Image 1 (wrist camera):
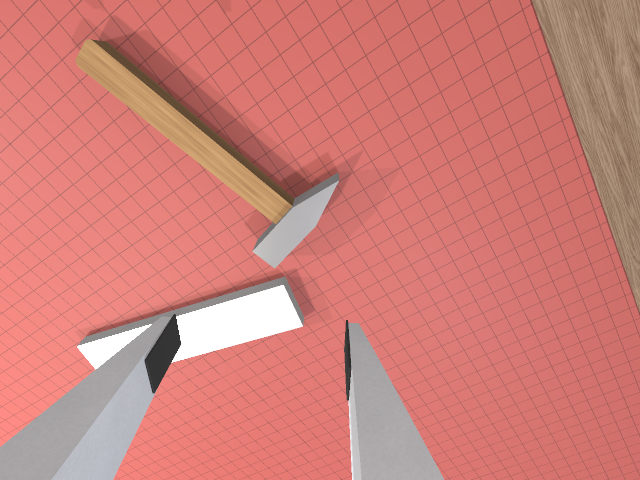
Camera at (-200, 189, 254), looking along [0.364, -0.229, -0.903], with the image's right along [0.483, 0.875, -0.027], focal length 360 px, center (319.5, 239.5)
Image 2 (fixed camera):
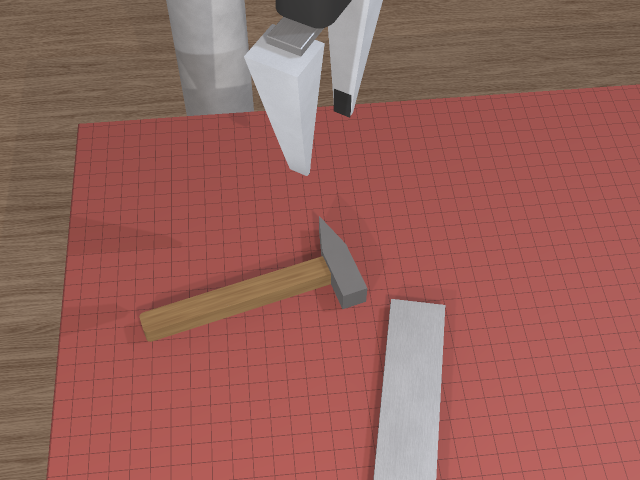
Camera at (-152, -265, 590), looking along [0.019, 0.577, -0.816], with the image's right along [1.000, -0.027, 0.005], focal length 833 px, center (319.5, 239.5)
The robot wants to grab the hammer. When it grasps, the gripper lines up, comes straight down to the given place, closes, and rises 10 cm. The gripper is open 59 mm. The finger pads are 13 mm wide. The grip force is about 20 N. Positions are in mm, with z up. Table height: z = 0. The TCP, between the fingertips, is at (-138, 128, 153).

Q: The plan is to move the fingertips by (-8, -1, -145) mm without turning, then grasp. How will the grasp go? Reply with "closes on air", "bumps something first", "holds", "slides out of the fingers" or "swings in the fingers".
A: bumps something first

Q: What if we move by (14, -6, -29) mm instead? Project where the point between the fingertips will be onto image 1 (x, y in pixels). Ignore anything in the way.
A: (279, 314)

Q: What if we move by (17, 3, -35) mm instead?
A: (301, 304)
